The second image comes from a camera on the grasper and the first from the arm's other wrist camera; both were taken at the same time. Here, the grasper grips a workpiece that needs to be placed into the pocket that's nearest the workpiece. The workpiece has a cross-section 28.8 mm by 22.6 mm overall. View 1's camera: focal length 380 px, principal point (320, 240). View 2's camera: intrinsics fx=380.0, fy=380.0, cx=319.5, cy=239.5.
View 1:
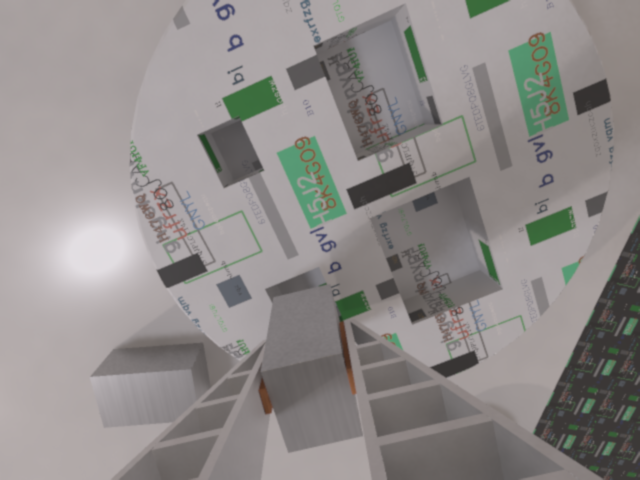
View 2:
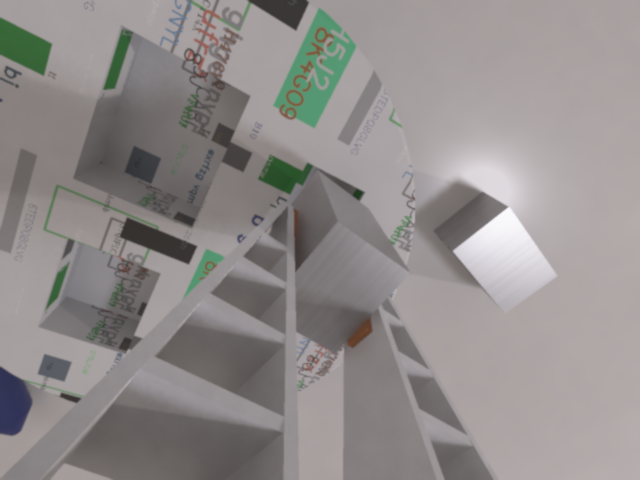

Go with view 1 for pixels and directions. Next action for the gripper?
Roll the workpiece 9° counterclockwise, as seen from its rear end. Shift the workpiece 0.2 cm left. Then push it straight in.

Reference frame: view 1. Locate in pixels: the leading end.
(310, 322)

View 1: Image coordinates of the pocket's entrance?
(306, 308)

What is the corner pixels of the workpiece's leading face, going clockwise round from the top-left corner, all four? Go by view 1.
(273, 297), (330, 283), (346, 347), (292, 359)

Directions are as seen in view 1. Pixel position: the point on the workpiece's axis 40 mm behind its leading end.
(313, 390)

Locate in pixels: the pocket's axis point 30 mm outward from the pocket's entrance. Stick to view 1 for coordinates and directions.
(307, 348)

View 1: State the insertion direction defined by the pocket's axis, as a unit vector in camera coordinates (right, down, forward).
[-0.04, -0.29, 0.96]

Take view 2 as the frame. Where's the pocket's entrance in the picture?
(317, 213)

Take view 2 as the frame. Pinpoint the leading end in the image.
(317, 222)

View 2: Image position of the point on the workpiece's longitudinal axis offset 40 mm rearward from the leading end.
(332, 279)

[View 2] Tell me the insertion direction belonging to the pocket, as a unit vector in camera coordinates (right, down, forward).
[-0.10, -0.41, 0.91]

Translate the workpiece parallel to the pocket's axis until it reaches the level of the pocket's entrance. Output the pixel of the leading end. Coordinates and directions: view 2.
(314, 210)

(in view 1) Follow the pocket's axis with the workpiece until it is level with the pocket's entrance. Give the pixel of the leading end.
(310, 308)
